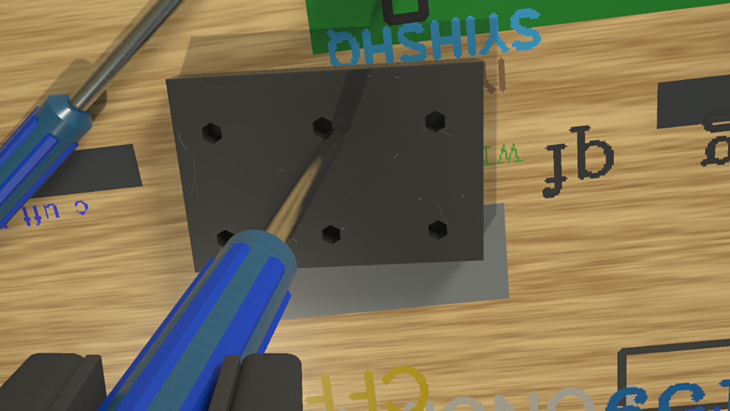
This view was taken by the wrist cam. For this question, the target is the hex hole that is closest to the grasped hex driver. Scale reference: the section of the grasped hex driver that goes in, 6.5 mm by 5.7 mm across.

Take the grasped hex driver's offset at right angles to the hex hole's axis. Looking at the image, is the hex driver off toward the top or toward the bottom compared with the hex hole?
It's off toward the bottom of the image.
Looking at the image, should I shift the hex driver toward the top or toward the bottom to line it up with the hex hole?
Shift it toward the top of the image.
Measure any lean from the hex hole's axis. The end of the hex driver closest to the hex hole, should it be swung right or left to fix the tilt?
It should be swung left.
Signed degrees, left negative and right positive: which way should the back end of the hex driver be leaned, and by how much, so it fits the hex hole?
+8.0°
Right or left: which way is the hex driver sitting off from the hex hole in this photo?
right
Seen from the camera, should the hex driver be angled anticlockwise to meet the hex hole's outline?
Yes
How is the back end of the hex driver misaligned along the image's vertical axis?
Tilted down
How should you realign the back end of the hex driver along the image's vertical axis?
Tilt it up
